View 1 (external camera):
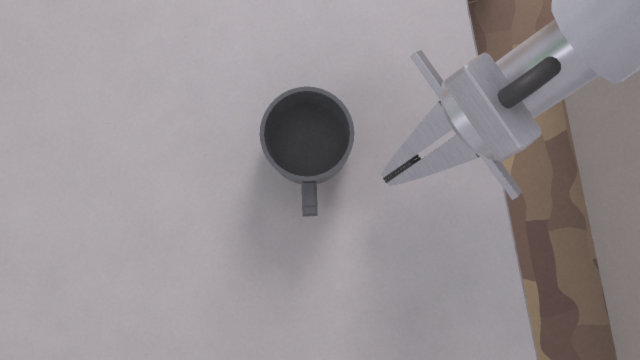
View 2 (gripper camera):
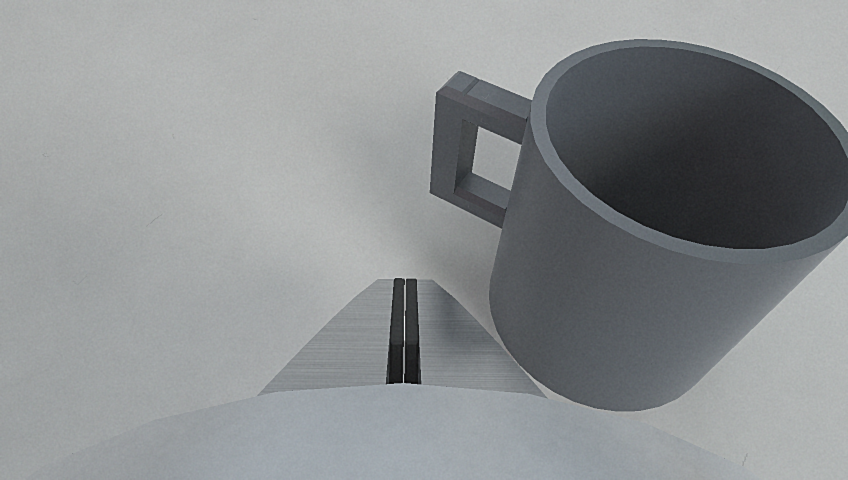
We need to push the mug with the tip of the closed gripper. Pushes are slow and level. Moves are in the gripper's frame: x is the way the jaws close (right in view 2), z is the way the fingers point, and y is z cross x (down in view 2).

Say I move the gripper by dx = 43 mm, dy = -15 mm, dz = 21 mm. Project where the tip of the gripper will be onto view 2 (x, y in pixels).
[575, 225]

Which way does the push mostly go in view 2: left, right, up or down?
right

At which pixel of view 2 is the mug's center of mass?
[610, 236]

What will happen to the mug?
It slides along with almost no turn.
